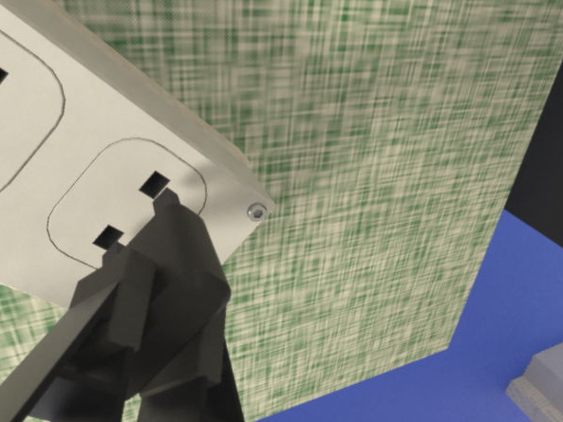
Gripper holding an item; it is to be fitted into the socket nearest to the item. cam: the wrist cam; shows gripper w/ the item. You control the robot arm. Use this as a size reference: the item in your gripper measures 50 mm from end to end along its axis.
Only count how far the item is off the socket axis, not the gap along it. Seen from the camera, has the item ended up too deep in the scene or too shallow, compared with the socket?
Too deep
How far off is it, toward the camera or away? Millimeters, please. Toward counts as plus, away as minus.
-1.0 mm
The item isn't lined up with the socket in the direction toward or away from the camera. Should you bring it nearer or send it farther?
Nearer
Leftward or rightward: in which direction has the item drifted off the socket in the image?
Rightward
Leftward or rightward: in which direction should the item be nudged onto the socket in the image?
Leftward
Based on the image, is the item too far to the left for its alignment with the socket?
No
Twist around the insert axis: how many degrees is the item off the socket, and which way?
2°, clockwise
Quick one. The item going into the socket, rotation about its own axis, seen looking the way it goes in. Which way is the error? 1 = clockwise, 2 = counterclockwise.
1
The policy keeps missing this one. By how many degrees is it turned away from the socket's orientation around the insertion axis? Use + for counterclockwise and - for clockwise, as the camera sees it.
-2°
